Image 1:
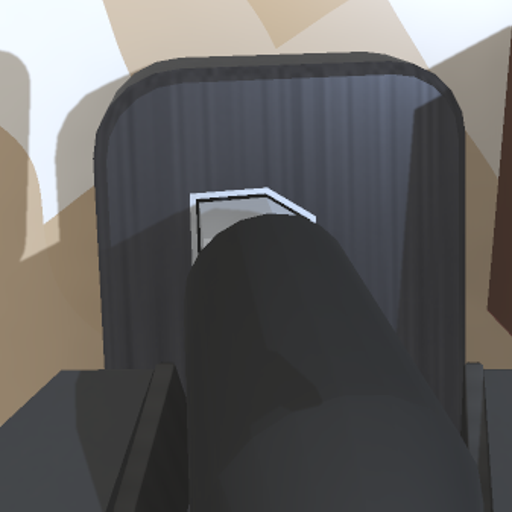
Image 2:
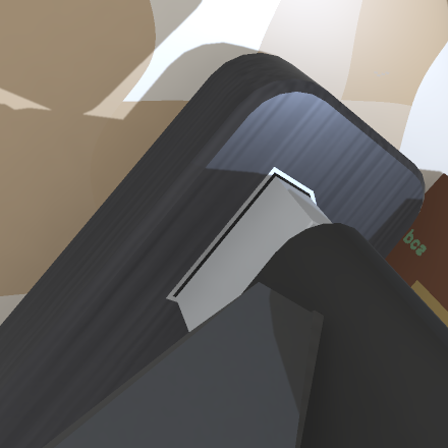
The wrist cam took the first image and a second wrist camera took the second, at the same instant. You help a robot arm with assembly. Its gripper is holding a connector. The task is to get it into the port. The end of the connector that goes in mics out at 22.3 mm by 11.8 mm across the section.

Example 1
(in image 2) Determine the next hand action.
It's lined up and straight, so push it straight in.
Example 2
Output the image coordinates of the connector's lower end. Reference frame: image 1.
[257, 295]
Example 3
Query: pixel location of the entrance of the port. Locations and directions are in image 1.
[257, 293]
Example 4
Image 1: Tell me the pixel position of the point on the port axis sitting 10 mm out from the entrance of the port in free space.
[266, 330]
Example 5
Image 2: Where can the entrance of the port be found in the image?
[256, 248]
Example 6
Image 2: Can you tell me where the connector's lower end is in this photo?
[256, 250]
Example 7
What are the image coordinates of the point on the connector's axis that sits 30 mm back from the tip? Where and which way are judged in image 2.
[346, 392]
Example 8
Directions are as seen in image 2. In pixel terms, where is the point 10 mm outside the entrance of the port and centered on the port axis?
[280, 287]
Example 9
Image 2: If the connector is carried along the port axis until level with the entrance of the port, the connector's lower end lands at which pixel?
[256, 249]
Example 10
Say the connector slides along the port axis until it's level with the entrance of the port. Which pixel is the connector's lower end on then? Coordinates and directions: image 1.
[257, 294]
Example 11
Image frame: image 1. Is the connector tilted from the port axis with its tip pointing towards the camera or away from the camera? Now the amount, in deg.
0°
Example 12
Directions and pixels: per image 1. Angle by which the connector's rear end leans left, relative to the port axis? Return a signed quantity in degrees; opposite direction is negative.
0
